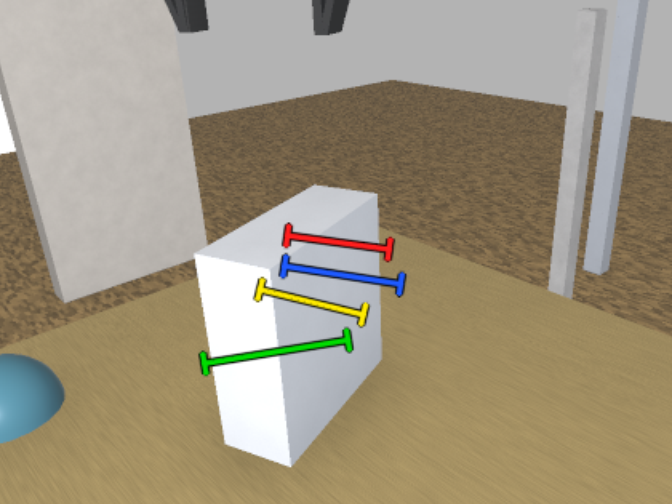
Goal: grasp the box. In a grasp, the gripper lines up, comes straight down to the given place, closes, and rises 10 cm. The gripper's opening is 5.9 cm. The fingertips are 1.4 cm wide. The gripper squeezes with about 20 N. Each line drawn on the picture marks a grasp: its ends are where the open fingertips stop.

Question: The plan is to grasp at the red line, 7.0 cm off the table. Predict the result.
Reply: It's held firmly, and lifts cleanly.
